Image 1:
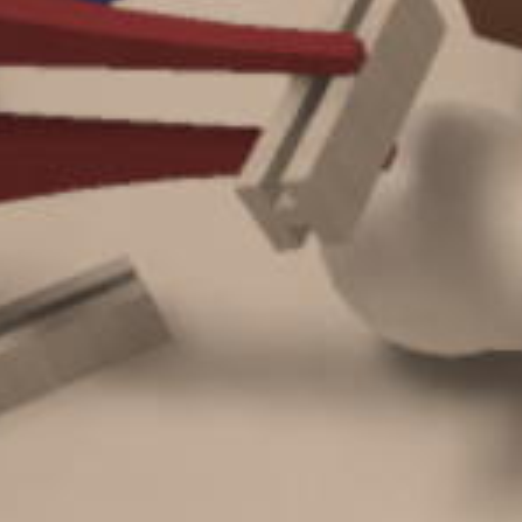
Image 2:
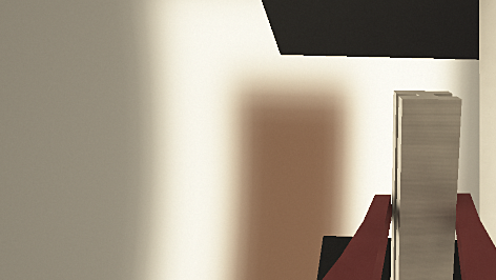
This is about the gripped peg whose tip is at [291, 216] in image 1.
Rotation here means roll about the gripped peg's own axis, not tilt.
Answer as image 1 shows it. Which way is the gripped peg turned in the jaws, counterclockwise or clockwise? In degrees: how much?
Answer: 11.5° counterclockwise

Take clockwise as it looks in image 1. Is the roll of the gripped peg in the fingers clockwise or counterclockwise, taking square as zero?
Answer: counterclockwise

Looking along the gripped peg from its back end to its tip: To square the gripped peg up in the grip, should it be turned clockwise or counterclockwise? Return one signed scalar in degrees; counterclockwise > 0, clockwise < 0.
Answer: 11.5
